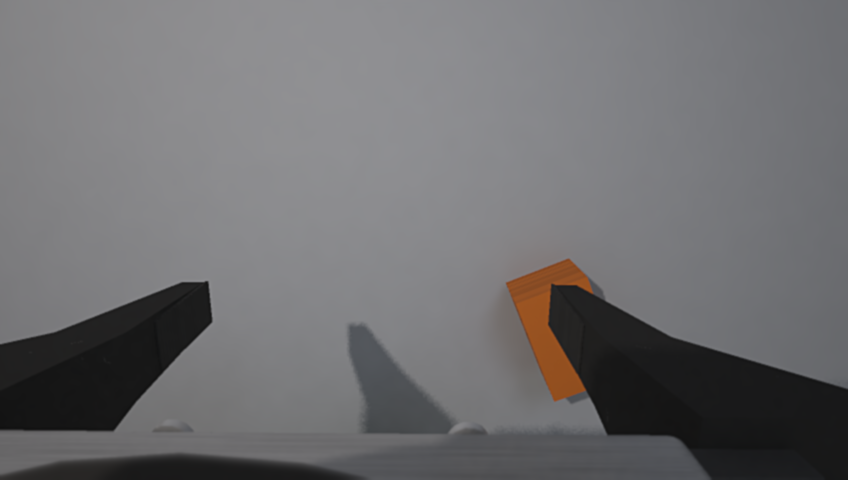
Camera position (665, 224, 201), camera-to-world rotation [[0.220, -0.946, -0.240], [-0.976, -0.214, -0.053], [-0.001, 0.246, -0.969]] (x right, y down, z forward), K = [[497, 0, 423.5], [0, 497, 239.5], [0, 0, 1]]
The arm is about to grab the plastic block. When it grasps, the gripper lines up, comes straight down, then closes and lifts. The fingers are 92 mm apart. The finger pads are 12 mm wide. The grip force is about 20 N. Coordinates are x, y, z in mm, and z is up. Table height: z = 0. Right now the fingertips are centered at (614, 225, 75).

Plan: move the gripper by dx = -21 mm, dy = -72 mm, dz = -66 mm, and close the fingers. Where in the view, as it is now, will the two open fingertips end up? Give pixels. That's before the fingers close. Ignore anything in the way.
(443, 325) and (663, 326)

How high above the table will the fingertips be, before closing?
8 mm

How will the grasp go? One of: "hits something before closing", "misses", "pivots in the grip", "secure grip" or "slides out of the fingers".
secure grip
